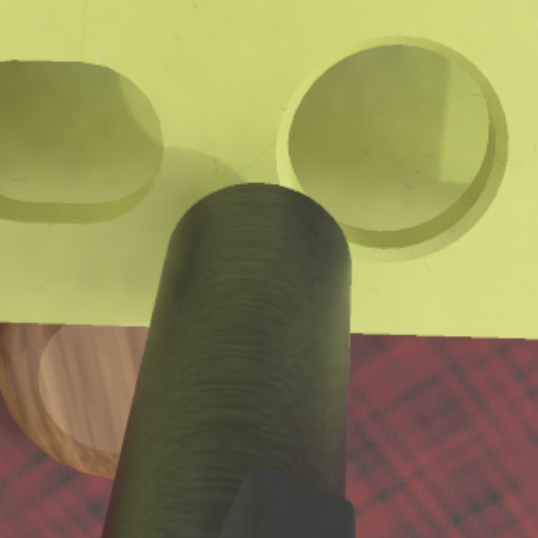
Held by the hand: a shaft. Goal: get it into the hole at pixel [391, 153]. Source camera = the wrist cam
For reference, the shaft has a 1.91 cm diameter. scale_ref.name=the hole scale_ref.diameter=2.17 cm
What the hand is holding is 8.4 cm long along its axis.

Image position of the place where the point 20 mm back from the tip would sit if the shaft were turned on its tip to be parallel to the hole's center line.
(256, 337)

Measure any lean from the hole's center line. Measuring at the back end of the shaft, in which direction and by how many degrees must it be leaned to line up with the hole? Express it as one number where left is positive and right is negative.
-4°

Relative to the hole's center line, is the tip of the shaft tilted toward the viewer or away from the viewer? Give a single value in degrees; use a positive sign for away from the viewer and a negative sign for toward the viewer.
-8

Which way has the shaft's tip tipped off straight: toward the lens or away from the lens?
Toward the lens, by 8°.

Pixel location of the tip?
(259, 260)

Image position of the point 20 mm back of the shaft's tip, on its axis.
(245, 365)

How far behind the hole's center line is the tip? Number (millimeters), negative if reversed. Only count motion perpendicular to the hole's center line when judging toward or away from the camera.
7.9

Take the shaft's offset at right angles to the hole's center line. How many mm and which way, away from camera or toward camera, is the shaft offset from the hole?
7.9 mm away from the camera.

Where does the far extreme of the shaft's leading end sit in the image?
(267, 325)

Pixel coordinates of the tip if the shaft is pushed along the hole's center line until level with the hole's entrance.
(260, 239)

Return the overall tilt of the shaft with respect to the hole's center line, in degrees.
9°
